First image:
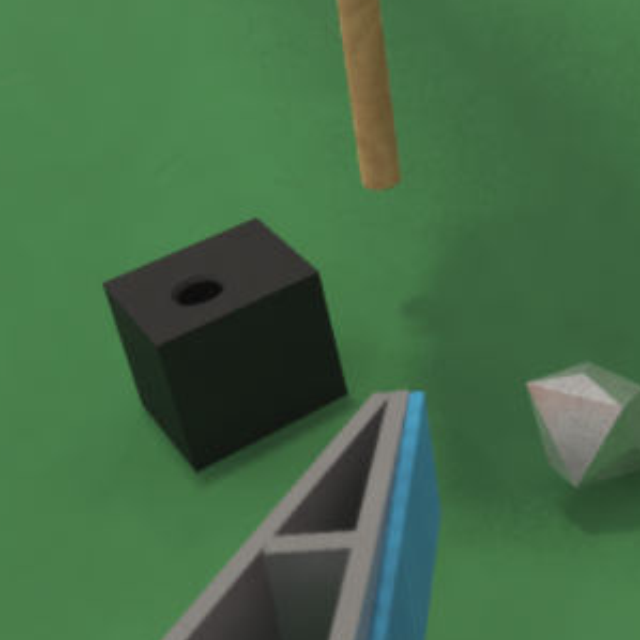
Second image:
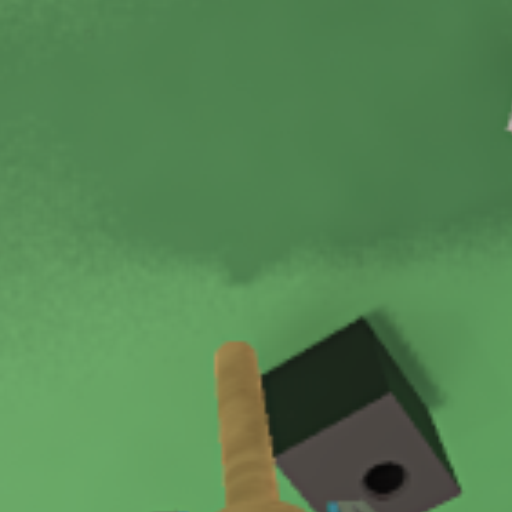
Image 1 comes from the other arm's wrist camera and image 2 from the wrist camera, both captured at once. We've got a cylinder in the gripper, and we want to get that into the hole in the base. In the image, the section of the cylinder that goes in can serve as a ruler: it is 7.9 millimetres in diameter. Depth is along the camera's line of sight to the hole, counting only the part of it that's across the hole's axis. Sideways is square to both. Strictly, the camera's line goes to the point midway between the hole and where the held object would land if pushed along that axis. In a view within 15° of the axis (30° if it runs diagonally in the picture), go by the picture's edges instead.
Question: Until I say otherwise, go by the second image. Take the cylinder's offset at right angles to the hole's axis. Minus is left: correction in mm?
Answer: 22.8 mm

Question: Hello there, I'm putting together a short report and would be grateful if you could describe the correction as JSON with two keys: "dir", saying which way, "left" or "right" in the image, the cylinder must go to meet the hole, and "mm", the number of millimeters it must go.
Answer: {"dir": "right", "mm": 22.8}

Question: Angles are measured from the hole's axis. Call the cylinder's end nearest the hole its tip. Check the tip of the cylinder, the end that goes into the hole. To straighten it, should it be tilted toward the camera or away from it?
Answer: Toward the camera

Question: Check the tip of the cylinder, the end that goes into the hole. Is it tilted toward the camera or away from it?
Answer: Away from it

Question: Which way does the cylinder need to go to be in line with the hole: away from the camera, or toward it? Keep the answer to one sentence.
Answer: It needs to go away from the camera.

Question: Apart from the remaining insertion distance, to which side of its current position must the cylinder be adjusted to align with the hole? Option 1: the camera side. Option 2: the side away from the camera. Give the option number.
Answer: 2
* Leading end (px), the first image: [381, 182]
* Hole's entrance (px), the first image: [198, 289]
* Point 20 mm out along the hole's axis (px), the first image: [171, 196]
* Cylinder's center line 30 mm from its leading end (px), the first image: [364, 48]
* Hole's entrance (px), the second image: [386, 481]
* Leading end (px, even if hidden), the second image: [235, 358]
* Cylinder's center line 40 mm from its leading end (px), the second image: [251, 490]
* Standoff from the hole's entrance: 0.4 mm
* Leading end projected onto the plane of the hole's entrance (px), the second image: [235, 356]
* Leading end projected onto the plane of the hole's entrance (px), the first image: [382, 183]

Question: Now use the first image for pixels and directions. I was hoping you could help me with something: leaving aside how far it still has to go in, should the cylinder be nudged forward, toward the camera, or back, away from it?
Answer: forward

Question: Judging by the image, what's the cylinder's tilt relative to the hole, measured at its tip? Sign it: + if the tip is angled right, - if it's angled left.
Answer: -4°
